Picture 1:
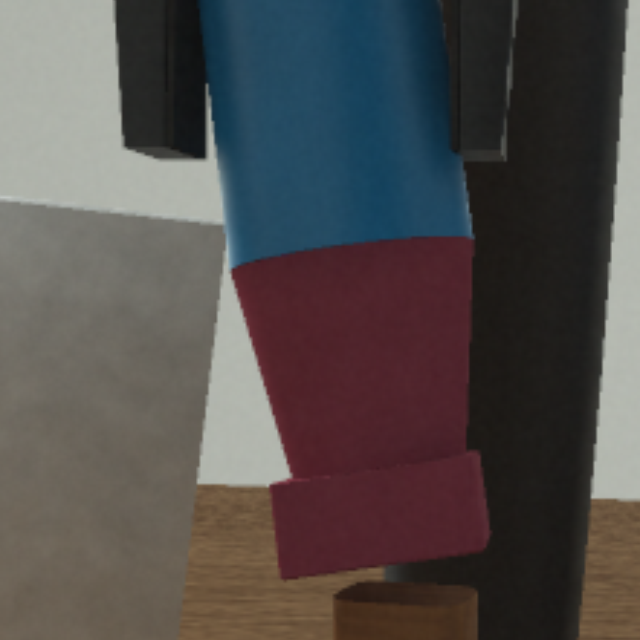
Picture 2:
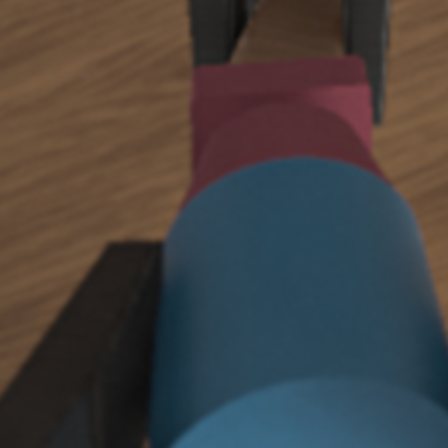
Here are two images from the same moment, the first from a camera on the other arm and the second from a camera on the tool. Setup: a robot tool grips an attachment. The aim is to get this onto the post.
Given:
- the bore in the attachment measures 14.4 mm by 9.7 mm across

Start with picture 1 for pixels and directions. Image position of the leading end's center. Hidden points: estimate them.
[391, 557]
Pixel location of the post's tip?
[406, 593]
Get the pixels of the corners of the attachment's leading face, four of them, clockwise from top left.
[278, 581], [306, 562], [491, 535], [485, 551]
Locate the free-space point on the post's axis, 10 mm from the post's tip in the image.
[406, 494]
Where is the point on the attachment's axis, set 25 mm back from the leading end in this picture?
[359, 312]
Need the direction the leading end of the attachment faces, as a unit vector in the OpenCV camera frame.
[0.14, 0.98, -0.11]
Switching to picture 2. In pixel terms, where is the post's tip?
[270, 117]
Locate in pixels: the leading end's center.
[279, 122]
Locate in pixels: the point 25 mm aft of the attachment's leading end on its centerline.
[289, 226]
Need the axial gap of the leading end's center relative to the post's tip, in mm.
4
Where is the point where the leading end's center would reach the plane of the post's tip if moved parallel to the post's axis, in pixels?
[282, 112]
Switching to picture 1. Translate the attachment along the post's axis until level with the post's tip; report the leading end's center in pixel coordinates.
[390, 594]
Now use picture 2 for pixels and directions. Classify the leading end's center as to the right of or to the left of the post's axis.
right
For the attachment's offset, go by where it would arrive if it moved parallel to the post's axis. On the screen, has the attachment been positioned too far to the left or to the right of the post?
It has been positioned too far to the right.
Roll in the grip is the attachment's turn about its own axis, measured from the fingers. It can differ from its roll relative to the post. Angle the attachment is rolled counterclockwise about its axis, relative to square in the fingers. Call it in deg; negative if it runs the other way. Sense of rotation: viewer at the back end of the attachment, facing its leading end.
-0.4
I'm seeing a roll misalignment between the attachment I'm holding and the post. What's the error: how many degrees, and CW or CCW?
13.6° CCW
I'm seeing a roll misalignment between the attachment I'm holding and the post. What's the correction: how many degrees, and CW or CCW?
13.6° CW
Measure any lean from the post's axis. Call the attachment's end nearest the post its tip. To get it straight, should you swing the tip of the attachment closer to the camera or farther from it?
farther
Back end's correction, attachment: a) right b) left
b
